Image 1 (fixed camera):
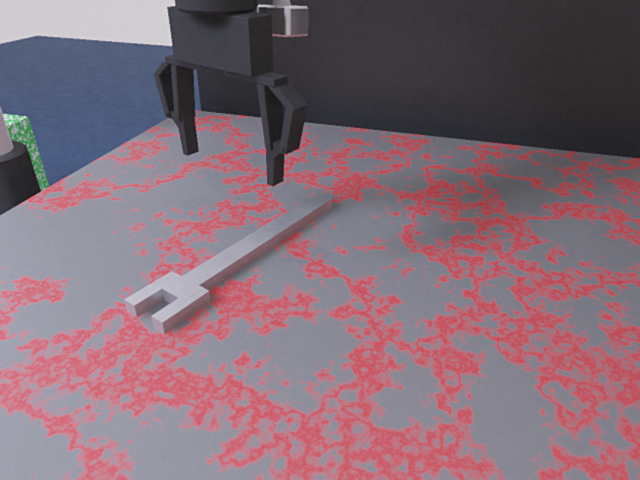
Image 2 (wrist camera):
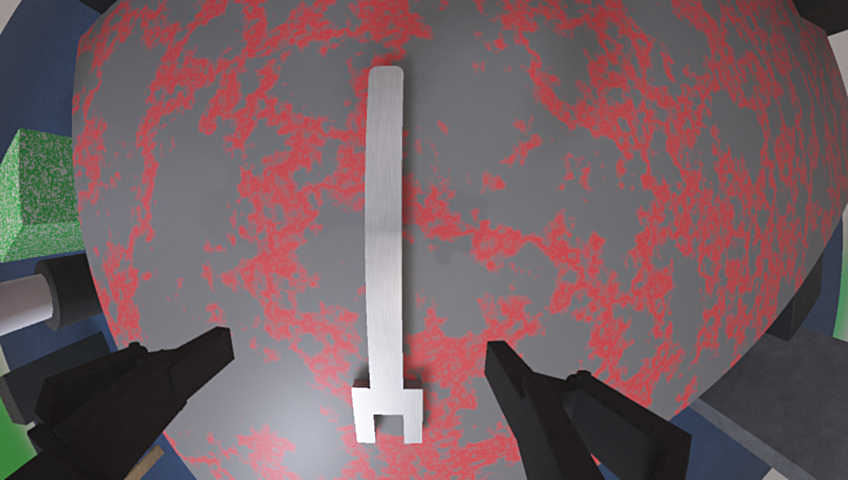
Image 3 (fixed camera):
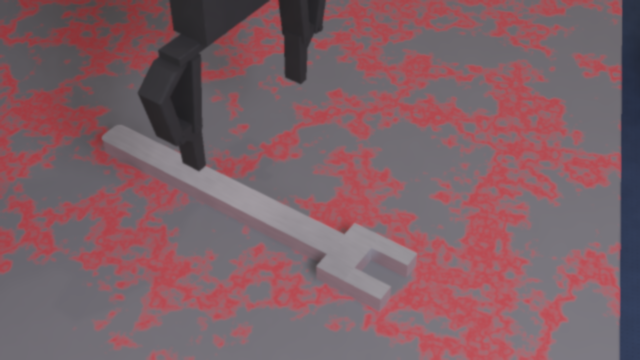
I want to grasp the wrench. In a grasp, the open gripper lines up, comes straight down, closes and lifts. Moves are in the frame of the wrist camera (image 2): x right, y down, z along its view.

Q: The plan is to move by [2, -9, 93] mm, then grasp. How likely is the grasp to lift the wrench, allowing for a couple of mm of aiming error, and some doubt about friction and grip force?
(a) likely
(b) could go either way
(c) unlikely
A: a
